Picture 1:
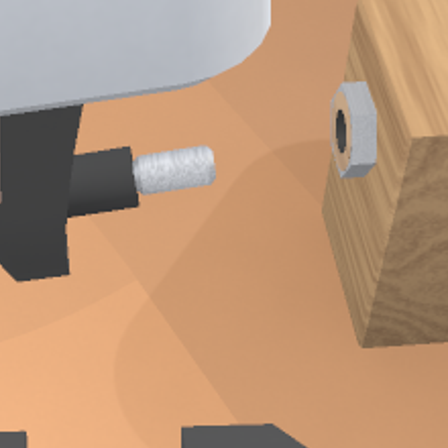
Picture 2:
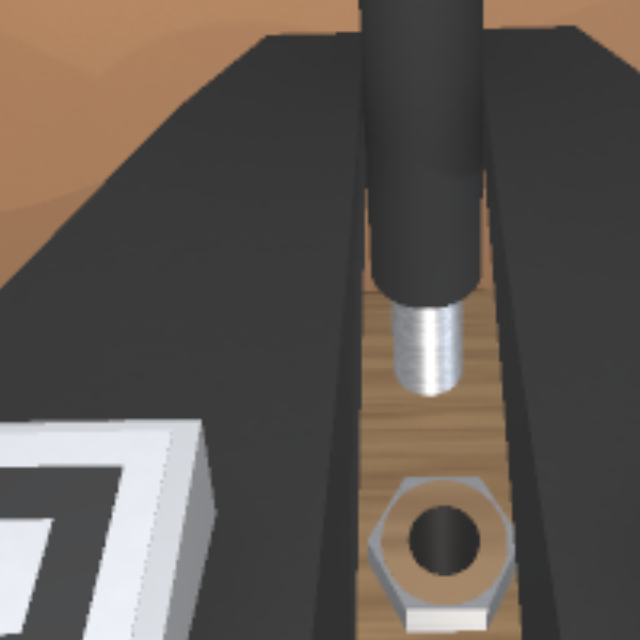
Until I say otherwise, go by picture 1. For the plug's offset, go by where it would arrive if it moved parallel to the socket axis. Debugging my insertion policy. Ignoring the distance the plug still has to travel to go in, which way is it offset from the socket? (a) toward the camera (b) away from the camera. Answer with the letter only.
b
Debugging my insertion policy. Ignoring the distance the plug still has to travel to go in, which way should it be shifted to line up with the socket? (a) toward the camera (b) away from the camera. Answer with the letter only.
a
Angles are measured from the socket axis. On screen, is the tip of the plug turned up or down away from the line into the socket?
up
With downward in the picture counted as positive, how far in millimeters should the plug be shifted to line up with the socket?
-3.1 mm
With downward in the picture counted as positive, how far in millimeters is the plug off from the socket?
+3.1 mm
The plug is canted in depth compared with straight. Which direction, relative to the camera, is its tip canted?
Toward the camera
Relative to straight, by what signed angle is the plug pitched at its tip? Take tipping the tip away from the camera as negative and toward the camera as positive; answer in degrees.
+5°
